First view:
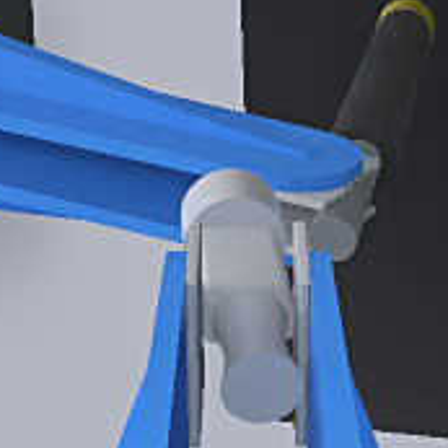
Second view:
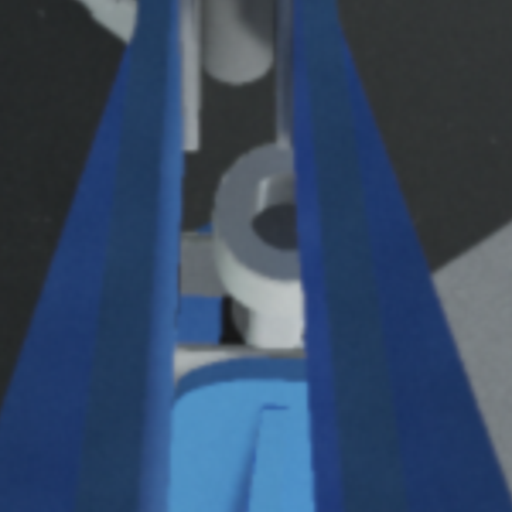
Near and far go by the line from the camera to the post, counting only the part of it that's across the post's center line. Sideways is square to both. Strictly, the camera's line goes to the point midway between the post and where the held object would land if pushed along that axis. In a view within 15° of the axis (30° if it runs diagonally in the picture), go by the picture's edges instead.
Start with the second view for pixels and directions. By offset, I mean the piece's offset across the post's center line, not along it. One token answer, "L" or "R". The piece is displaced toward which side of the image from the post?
R
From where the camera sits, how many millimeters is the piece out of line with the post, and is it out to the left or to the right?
5 mm, to the right
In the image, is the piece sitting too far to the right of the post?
Yes
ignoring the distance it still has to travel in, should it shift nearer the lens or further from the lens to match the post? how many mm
further from the lens, 15 mm
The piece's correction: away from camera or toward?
Away from the camera.
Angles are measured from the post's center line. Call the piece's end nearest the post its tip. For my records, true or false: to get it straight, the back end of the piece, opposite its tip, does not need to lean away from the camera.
True
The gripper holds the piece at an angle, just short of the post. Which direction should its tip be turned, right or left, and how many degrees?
Left, 2 degrees
